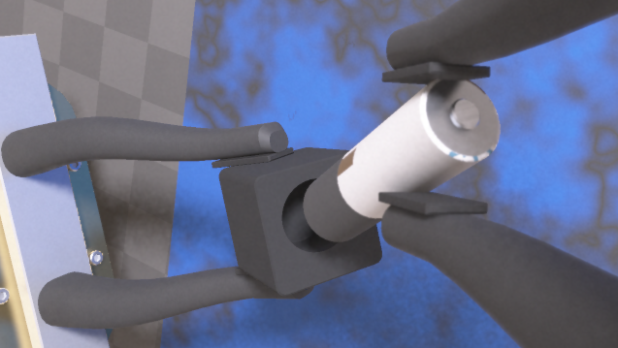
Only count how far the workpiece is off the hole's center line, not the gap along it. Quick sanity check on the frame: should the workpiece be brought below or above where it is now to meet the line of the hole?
Below

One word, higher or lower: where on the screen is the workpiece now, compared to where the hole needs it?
higher

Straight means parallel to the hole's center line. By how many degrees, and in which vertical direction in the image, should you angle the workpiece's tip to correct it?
21° up
